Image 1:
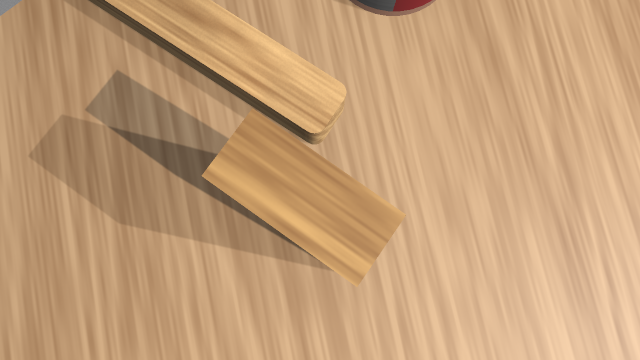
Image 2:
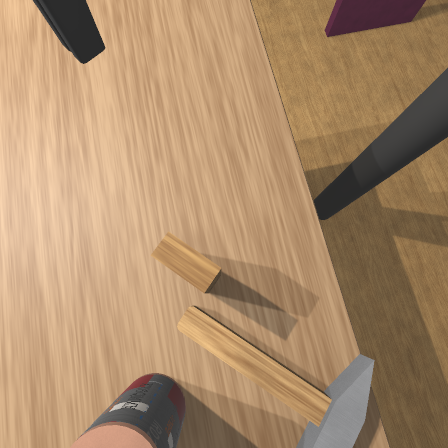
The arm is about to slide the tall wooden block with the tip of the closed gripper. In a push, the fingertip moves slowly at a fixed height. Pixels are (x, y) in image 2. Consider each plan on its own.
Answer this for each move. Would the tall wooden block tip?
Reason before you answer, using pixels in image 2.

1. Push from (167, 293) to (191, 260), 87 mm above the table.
Center of mass: (191, 267)
The push is 87 mm up, and the edge of the base is 12 mm past the center of mass.
Tipping takes table friction over about 0.1, and most tables have more.
Answer: Yes

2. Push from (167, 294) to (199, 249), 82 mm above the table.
Center of mass: (191, 267)
The push is 82 mm up, and the edge of the base is 12 mm past the center of mass.
Tipping takes table friction over about 0.1, and most tables have more.
Answer: Yes
